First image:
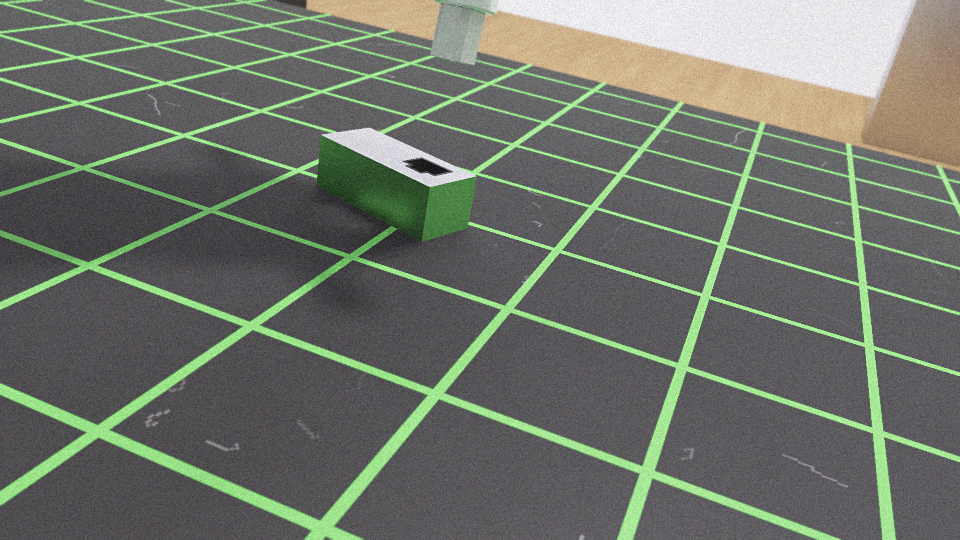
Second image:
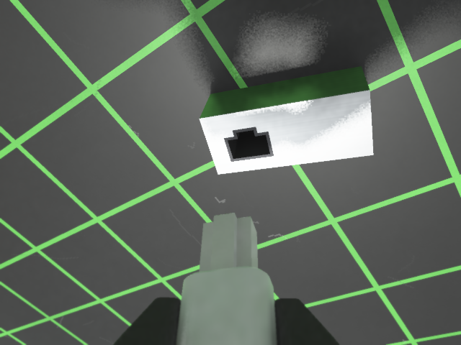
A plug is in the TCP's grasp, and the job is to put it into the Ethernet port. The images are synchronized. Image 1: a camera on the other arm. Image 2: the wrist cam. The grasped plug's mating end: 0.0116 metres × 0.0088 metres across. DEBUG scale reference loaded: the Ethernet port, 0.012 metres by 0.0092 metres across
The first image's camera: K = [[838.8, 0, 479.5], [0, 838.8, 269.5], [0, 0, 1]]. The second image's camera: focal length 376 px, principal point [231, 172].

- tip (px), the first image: [452, 60]
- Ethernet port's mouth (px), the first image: [428, 166]
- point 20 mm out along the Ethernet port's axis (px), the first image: [437, 102]
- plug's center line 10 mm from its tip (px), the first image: [459, 25]
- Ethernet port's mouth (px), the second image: [249, 147]
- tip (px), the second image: [230, 227]
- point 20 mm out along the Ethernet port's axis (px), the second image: [240, 187]
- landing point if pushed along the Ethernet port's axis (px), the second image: [245, 153]
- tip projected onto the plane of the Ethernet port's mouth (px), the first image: [435, 167]

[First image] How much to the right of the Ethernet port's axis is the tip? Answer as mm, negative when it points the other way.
2.4

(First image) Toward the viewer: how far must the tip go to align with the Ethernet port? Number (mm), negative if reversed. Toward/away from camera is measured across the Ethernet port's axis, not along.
0.5

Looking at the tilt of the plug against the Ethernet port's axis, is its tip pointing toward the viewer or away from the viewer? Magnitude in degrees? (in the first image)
11° toward

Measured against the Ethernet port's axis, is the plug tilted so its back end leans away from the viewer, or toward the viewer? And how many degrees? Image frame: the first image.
11° away

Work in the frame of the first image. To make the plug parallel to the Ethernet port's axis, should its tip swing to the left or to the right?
right

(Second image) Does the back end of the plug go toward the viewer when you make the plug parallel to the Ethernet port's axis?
yes

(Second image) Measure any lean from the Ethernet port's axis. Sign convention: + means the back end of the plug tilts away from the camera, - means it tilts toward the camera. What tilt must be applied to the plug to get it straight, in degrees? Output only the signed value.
-8
